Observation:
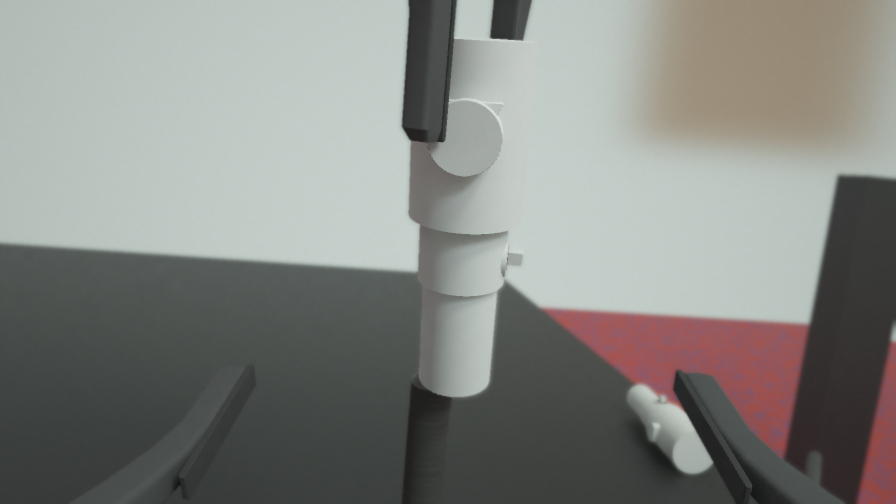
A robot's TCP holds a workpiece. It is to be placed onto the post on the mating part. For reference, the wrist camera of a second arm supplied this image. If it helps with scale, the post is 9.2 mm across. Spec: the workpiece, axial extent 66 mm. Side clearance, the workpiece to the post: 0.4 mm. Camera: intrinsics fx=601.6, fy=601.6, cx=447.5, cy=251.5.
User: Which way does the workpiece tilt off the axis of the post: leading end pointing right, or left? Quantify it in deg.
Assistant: Right, 2 degrees
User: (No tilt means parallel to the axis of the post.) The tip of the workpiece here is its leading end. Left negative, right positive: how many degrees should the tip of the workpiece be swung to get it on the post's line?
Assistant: -2°
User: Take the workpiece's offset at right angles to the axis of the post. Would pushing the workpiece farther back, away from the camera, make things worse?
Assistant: No
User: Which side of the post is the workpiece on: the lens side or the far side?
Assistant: the lens side
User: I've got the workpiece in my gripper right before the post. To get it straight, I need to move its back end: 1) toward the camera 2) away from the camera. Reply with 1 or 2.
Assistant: 2
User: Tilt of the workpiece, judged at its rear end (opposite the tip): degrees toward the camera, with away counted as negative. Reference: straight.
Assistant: 6°
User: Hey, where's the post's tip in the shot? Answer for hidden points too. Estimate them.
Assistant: (433, 372)
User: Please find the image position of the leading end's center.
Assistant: (454, 377)
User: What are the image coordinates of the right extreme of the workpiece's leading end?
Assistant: (489, 380)
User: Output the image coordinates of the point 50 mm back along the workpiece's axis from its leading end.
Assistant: (469, 136)
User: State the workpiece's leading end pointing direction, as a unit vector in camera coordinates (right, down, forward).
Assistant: [-0.05, 0.93, 0.35]
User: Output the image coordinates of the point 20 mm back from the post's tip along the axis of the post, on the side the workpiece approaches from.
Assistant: (441, 283)
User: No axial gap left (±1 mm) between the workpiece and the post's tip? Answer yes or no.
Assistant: Yes
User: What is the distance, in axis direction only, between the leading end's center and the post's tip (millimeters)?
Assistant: 1 mm
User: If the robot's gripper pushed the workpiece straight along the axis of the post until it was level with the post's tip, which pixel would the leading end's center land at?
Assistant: (453, 381)
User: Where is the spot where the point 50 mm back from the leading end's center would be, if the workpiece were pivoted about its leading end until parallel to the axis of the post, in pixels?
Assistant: (478, 133)
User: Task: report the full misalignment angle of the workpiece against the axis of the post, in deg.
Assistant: 6 degrees
